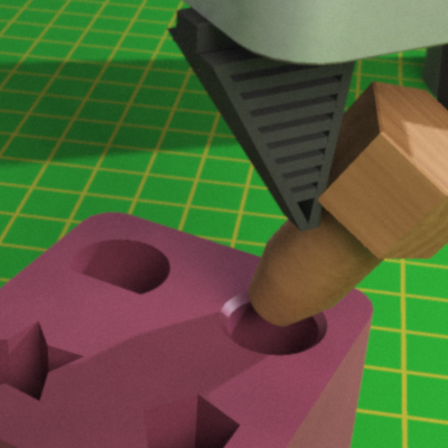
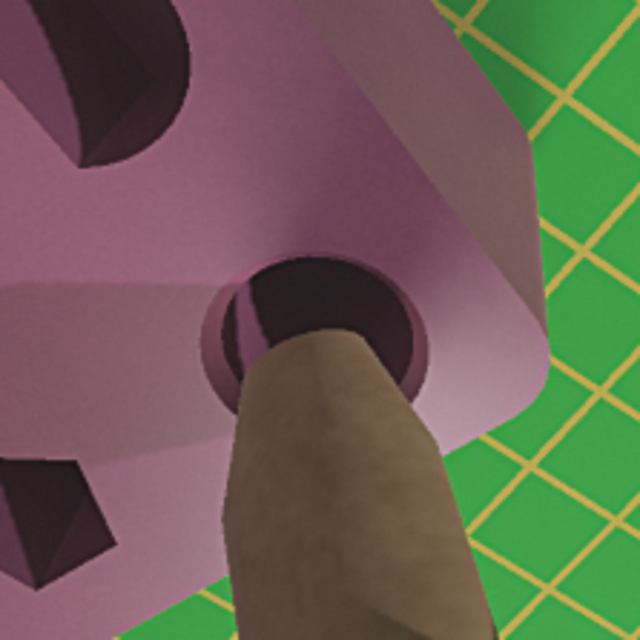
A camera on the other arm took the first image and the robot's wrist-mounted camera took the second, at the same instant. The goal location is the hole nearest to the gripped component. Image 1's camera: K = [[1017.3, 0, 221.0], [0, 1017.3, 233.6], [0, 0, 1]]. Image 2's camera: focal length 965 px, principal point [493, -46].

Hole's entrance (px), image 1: [273, 320]
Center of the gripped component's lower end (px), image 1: [271, 302]
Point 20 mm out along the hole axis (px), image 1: [280, 254]
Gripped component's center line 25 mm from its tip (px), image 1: [331, 242]
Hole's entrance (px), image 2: [314, 351]
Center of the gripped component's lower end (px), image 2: [306, 368]
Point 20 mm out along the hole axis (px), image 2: [278, 485]
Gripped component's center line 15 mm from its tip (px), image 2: [337, 500]
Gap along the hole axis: 5 mm
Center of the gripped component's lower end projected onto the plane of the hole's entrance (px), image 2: [314, 341]
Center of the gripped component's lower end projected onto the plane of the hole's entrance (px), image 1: [270, 317]
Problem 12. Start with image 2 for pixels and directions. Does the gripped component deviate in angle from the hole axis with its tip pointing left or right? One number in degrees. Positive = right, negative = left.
-26
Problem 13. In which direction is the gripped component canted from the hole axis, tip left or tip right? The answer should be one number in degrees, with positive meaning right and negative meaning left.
-26
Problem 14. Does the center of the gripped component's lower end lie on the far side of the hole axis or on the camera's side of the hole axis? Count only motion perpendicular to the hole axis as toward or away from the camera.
Camera's side
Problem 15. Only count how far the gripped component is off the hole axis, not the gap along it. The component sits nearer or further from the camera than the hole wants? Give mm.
Nearer, 1 mm.
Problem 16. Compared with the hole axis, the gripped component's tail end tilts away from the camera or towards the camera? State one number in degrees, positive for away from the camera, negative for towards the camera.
18
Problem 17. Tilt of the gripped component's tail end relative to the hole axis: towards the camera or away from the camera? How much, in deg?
Away, 18°
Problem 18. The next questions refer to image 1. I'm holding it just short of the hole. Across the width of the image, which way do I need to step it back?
To the right.
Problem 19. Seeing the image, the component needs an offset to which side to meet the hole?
The right
